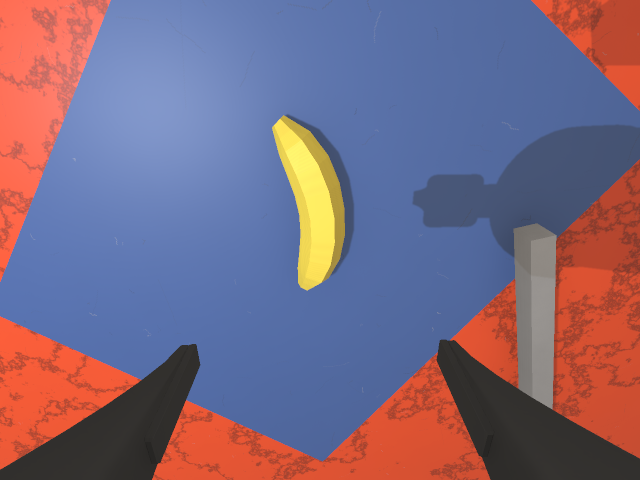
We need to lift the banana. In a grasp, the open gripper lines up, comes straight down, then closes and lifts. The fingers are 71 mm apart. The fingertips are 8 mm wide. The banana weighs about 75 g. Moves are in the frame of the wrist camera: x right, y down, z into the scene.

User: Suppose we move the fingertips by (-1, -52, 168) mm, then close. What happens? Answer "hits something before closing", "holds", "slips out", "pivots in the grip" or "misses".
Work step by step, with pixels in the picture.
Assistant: Open fingertips: (272, 216) and (364, 214)
Their height above the table: 6 mm
Way in: clear.
The fingers overlap it by 24 mm from their tips.
Width at the pads: 33 mm
Once gripped, the pads press on it head-on.
Weight: about 75 g
Center of mass: (315, 212), 7 mm horizontally from the middle of where it's gripped
The pads can hold that.
Answer: holds

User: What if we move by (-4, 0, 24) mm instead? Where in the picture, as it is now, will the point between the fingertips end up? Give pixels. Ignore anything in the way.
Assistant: (307, 331)

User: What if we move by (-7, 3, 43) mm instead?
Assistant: (303, 326)

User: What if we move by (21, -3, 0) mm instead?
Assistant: (389, 340)
